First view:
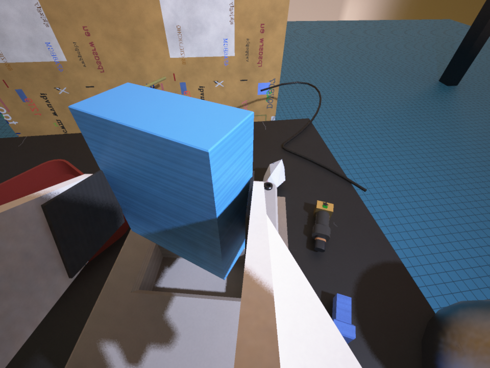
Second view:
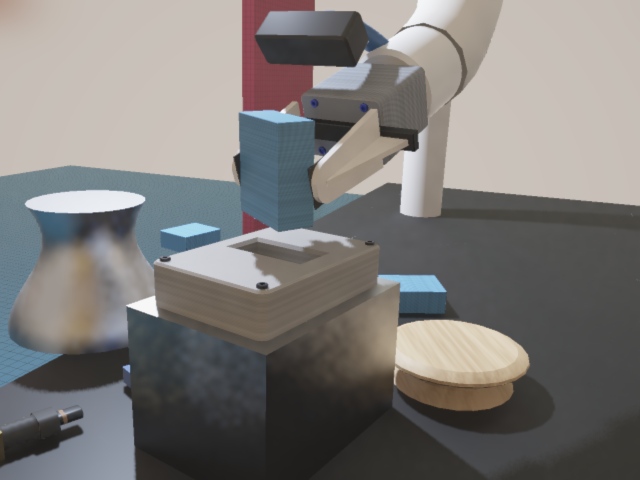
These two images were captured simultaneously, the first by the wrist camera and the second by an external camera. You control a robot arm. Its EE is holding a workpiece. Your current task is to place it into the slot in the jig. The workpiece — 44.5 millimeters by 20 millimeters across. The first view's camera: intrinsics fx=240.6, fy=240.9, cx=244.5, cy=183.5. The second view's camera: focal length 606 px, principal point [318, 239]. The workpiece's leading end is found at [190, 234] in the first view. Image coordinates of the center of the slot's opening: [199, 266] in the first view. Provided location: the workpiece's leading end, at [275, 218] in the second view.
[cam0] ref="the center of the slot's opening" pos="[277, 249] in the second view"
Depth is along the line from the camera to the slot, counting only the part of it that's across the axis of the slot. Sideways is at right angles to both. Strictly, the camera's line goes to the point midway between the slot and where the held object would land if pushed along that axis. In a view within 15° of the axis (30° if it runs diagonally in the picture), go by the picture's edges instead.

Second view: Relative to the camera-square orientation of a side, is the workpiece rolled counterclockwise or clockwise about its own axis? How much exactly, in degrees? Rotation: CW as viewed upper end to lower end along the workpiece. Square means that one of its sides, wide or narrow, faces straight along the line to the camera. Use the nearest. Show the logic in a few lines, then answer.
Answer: Across its lower end, its midline runs from [258, 220] to [292, 215]
Square to the camera, that would run from [256, 218] to [294, 218]
So it's rolled about 27° counterclockwise
So: 27° counterclockwise
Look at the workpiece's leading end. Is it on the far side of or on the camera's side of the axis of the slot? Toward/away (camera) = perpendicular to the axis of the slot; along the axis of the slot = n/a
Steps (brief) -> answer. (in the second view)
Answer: The second view: lower end at [275, 218], slot at [277, 249]
The first view: lower end at [190, 234], slot at [199, 266]
Let g be the gap along the axis, d the offset away from the second view's camera, and s the offset to the right in the second view
s ≈ -1.1 mm
In the second view it looks 16.6 mm out along the axis: 0.96 g + 0.28 d = 16.6
In the first view it looks 12.9 mm out along the axis: 0.45 g - 0.86 d - 0.22 s = 12.9
Solving: g = 18.7 mm, d = -4.9 mm
So: Camera's side
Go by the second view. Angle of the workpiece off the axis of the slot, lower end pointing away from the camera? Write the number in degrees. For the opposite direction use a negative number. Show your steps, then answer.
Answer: If it were straight, the workpiece would be seen about 77° from end-on
It's seen about 73° from end-on
Its upper end leans 77 - 73 = 4° towards the camera, so its lower end points away from the camera
So: 4
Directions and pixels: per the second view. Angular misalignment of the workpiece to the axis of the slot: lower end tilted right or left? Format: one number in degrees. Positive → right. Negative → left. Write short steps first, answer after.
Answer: Lower end at [275, 218]
50 mm back along its center line: [275, 122]
If it were straight, that would be at [276, 122]
The difference has a component of 1.5 px left
At about 1.99 px/mm, that's 1.5 / 1.99 = 0.8 mm
Its upper end leans asin(0.8 / 50) = 1° that way, so its lower end points right
So: 1
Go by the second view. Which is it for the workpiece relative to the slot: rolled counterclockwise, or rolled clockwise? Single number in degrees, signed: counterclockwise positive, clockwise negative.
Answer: -24
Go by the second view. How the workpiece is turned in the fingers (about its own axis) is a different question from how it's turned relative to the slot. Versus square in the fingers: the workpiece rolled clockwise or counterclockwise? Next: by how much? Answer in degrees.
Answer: 24° clockwise
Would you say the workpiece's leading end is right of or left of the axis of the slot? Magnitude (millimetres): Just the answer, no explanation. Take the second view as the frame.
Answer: 1.1 mm left
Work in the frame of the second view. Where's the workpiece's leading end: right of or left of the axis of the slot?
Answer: Left
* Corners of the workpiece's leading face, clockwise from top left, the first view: [132, 231], [165, 200], [250, 237], [224, 280]
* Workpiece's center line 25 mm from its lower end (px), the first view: [179, 189]
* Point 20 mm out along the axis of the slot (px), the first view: [193, 242]
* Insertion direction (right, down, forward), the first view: [-0.02, 0.70, 0.71]
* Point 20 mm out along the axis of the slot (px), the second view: [277, 213]
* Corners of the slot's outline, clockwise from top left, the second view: [230, 246], [257, 238], [324, 253], [299, 262]
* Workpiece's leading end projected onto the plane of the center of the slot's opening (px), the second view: [275, 252]
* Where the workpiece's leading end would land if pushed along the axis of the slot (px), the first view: [196, 256]
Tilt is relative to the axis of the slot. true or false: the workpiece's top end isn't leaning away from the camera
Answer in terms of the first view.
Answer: false
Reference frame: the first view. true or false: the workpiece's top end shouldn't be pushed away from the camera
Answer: true
